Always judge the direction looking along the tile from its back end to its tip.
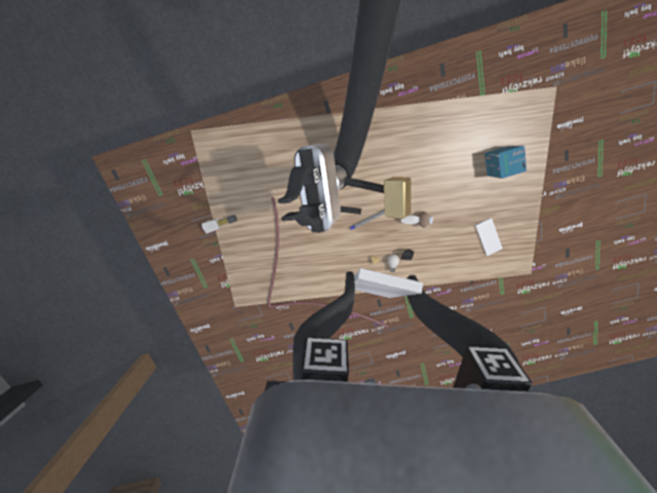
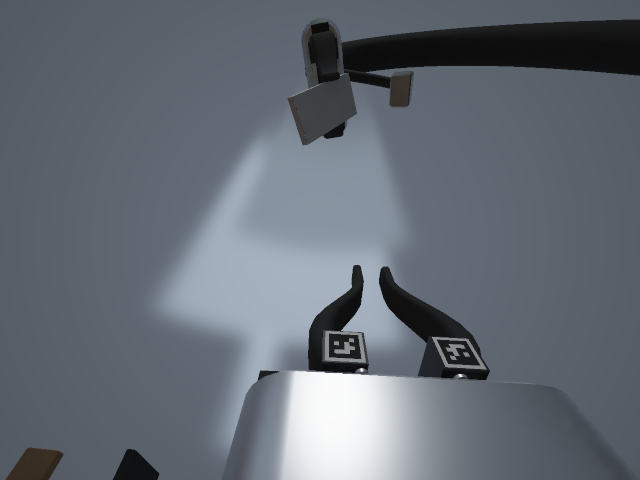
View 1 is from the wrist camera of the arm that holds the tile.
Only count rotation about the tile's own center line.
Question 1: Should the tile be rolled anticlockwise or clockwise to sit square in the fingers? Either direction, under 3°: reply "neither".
anticlockwise
